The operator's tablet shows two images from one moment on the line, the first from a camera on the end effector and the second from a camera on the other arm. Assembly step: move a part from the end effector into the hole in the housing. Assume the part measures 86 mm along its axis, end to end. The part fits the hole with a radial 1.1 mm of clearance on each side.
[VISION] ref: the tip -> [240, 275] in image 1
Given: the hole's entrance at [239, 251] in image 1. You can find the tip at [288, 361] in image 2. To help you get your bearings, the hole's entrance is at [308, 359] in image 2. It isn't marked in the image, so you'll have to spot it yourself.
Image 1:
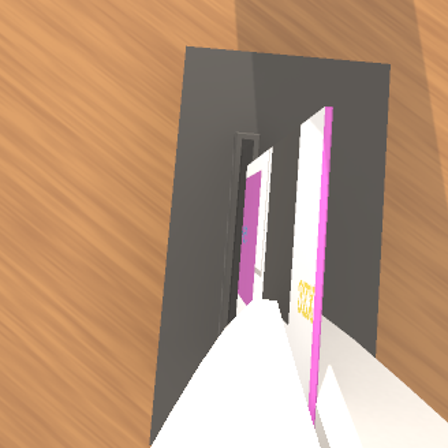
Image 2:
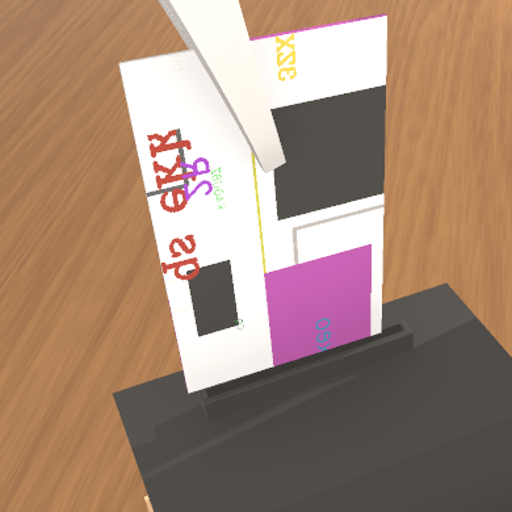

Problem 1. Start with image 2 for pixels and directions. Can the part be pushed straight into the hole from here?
No. Shift the part 5.3 mm right and 2.3 mm away from the camera. Then guide it straight in.

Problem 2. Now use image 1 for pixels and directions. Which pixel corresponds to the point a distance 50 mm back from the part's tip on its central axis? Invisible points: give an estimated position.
[269, 305]

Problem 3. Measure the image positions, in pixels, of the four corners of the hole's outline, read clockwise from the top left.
[242, 138], [254, 139], [236, 368], [223, 367]

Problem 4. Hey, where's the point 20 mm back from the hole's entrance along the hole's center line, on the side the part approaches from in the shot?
[246, 259]

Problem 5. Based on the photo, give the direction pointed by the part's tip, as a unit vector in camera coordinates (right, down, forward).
[-0.02, 0.15, 0.99]

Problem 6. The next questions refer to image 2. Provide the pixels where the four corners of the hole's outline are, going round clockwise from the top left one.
[205, 389], [399, 323], [404, 330], [208, 397]

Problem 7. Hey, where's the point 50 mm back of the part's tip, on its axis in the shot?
[273, 198]

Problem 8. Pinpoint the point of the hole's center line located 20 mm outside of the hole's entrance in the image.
[301, 301]

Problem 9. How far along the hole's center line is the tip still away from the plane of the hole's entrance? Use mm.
2.3 mm

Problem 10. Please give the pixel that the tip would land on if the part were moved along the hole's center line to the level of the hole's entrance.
[288, 367]

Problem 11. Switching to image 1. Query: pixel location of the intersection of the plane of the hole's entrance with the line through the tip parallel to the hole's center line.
[240, 274]
